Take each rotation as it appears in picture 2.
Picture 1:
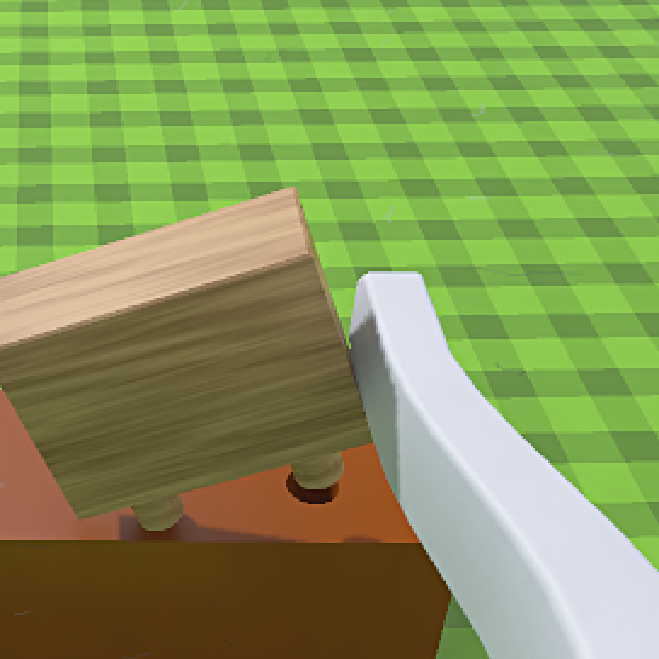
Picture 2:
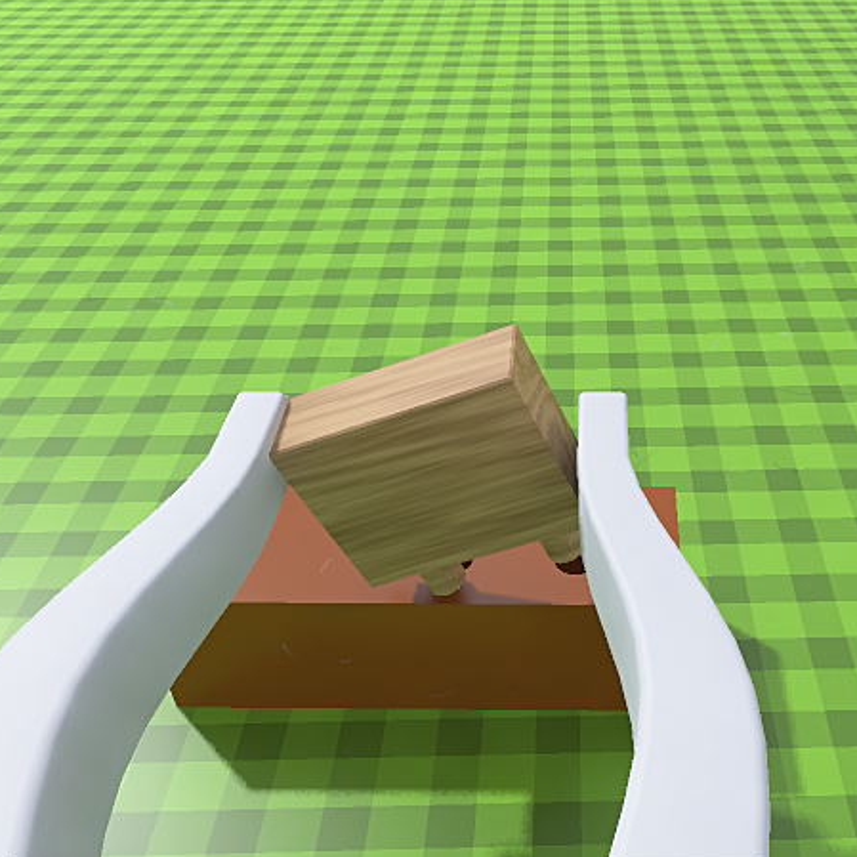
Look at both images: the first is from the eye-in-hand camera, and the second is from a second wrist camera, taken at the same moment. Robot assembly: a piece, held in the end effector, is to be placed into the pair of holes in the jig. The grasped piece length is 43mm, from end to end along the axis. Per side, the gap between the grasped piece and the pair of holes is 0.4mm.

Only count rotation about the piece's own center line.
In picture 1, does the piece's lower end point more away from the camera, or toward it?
away
